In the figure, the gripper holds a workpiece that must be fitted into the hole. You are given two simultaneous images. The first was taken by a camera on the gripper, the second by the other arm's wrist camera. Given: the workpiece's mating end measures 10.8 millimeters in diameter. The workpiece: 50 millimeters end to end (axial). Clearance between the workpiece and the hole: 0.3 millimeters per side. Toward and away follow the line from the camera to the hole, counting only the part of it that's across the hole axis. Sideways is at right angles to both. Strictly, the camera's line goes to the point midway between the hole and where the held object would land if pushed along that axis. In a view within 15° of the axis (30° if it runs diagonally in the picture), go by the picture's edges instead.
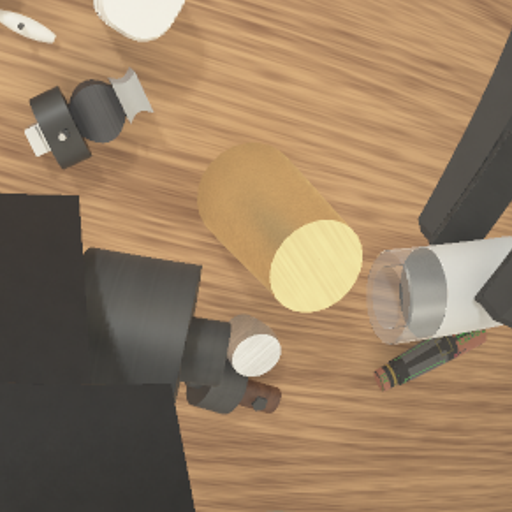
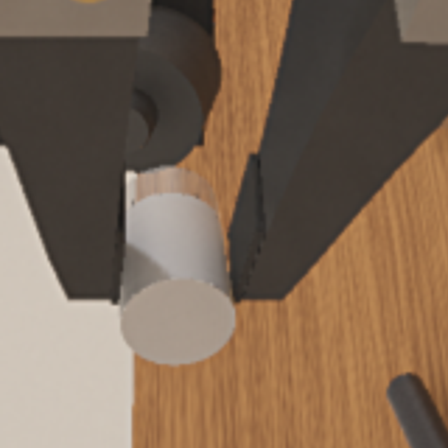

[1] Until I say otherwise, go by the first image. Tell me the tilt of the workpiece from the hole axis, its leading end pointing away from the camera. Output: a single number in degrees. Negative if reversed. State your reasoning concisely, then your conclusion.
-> If it were straight, the workpiece would be seen about 75° from end-on
It's seen about 88° from end-on
Its back end leans 88 - 75 = 13° further from the camera, so its leading end points nearer to the camera
Answer: -13

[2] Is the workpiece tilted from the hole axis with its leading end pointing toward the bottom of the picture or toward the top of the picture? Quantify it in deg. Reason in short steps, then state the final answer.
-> Leading end at (225, 355)
20 mm back along its center line: (103, 333)
If it were straight, that would be at (99, 358)
The difference has a component of 24.6 px toward the top of the picture
At about 6.13 px/mm, that's 24.6 / 6.13 = 4.0 mm
Its back end leans asin(4.0 / 20) = 12° that way, so its leading end points toward the bottom of the picture
Answer: Down, 12 deg

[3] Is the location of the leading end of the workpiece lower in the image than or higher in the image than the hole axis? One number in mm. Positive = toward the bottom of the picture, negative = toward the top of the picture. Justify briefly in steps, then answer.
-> Leading end at (225, 355), hole at (386, 297)
Gap along the axis ≈ 30.3 mm
Pushed straight in, it lands at (393, 338)
Its miss has a component of 41.3 px toward the bottom of the picture
Scale that way ≈ 5.67 px/mm
Offset = 41.3 / 5.67 = 7.3 mm
Answer: 7.3

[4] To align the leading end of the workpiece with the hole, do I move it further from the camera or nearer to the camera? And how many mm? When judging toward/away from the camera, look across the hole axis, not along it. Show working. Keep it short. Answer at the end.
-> The first image: leading end at (225, 355), hole at (386, 297)
The second image: leading end at (121, 129), hole at (166, 207)
Let g be the gap along the axis, d the offset away from the first image's camera, and s the offset downward in the first image
s ≈ 7.3 mm
In the first image it looks 25.7 mm out along the axis: 0.88 g + 0.48 d - 0.02 s = 25.7
In the second image it looks 15.3 mm out along the axis: 0.6 g - 0.61 d - 0.52 s = 15.3
Solving: g = 30.2 mm, d = -1.6 mm
Answer: Further, 1.6 mm

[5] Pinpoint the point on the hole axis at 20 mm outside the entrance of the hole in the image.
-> (282, 307)

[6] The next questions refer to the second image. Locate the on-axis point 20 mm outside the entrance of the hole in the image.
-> (158, 140)

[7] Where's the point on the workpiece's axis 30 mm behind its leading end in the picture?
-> (161, 54)

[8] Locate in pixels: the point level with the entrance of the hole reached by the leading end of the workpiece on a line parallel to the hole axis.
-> (128, 229)

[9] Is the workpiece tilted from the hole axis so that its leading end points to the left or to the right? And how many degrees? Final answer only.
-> Left, 18 deg

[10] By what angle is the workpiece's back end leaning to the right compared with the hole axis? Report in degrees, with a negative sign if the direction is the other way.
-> 18

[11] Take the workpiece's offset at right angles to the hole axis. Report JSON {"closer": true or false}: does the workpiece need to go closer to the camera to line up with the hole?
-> {"closer": true}

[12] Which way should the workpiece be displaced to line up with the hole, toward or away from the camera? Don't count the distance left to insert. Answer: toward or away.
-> toward
